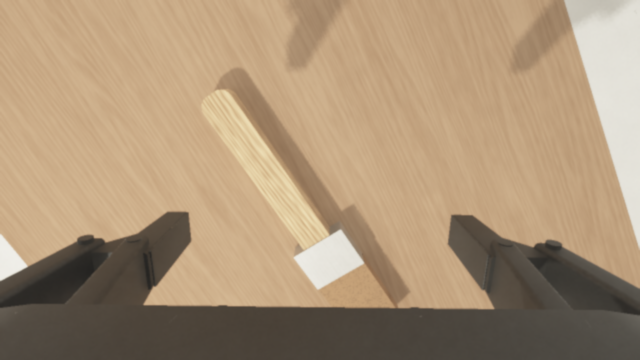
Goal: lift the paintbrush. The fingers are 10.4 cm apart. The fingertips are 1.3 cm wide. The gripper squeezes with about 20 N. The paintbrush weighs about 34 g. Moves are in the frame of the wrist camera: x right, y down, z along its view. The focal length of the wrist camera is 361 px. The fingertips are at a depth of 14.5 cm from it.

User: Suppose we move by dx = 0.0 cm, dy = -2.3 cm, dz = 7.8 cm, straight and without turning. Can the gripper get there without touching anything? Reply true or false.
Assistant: false

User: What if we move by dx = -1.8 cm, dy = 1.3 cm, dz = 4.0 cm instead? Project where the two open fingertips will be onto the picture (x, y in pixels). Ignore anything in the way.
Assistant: (183, 242) and (386, 244)

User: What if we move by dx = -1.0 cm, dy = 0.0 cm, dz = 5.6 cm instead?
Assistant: (208, 213) and (395, 215)

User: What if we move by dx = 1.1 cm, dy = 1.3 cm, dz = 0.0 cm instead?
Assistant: (216, 258) and (475, 260)

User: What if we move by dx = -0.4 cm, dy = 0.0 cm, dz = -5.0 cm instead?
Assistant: (107, 251) and (502, 255)

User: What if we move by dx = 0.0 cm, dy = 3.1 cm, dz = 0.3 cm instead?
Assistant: (193, 301) and (446, 303)

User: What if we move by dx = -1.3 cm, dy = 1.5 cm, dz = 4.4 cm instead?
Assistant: (194, 245) and (393, 247)
